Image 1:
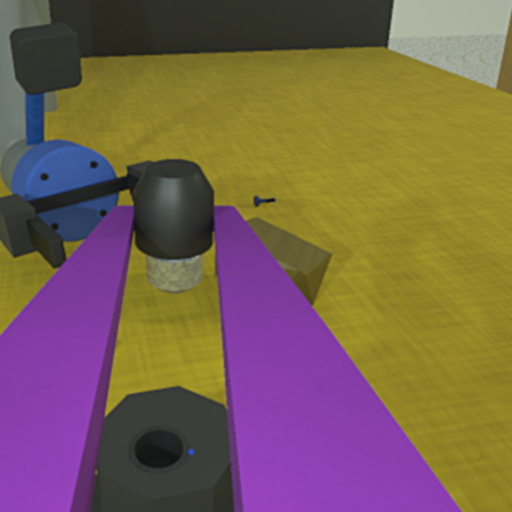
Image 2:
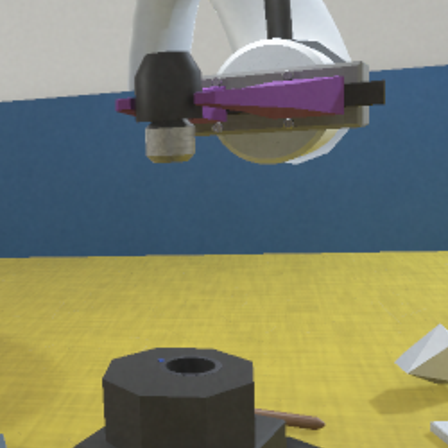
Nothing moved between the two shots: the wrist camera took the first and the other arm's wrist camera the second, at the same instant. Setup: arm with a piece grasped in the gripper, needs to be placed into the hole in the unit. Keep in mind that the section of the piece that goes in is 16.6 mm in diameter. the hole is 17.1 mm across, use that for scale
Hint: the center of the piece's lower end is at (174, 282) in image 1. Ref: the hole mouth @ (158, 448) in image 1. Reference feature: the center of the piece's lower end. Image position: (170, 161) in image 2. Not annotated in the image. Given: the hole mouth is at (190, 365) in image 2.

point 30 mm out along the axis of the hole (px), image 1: (157, 379)
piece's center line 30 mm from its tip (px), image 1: (173, 188)
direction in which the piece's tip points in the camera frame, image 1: [0.00, 0.92, 0.39]
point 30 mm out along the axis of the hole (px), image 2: (187, 280)
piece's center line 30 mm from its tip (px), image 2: (167, 71)
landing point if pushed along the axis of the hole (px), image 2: (179, 358)
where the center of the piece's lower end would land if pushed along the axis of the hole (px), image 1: (175, 461)

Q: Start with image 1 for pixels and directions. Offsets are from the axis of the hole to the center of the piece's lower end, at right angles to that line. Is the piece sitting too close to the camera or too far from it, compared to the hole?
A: Too close

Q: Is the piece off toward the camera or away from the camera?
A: toward the camera

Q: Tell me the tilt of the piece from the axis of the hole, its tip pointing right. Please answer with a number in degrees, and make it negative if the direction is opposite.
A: 0.2

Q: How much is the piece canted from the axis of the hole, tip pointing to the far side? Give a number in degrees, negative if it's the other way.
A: 0.0
